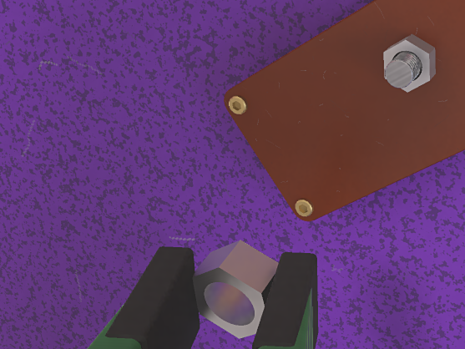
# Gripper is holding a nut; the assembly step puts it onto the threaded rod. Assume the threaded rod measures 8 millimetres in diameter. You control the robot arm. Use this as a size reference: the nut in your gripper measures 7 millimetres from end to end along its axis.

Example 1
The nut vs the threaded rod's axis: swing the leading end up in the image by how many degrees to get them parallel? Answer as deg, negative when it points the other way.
-11

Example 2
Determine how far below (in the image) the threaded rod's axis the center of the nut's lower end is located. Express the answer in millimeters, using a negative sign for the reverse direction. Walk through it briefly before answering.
Leading end at [250, 274], threaded rod at [398, 74]
Gap along the axis ≈ 89.8 mm
Pushed straight on, it lands at [406, 98]
Its miss has a component of 22.7 px down in the image
Scale that way ≈ 3.61 px/mm
Offset = 22.7 / 3.61 = 6.3 mm
So: +6.3
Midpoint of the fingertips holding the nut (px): [240, 290]
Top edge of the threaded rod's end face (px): [398, 60]
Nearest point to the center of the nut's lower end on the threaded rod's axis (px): [235, 238]
